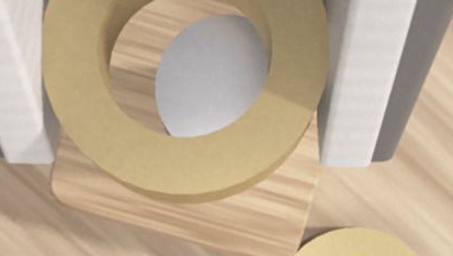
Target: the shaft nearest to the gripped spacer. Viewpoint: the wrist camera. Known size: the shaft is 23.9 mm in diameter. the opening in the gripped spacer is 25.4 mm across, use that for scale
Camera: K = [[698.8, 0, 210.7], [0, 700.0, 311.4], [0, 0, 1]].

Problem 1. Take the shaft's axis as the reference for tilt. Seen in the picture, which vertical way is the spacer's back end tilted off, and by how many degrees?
Up, 7.1°

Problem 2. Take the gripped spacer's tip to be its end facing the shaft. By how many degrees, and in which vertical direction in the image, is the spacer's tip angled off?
7.1° down

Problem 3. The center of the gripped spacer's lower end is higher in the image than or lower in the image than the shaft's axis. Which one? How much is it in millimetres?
Higher, 1.7 mm

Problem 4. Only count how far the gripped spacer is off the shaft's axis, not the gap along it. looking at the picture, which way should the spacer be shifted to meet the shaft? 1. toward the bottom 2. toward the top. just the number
1

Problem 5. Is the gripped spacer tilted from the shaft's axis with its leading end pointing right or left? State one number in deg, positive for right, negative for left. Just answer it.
2.7

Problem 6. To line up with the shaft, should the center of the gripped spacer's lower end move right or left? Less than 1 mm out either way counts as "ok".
Right

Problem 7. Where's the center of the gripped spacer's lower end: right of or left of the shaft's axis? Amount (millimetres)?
Left, 6.3 mm
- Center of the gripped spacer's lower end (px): [188, 72]
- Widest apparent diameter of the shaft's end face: 147 px
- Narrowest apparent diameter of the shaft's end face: 141 px
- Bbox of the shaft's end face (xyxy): [155, 14, 296, 161]
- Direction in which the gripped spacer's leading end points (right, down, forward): [0.03, -0.01, 1.00]
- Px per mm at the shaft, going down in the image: 6.2
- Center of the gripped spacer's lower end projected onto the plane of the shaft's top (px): [188, 78]
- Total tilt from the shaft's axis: 7.6°
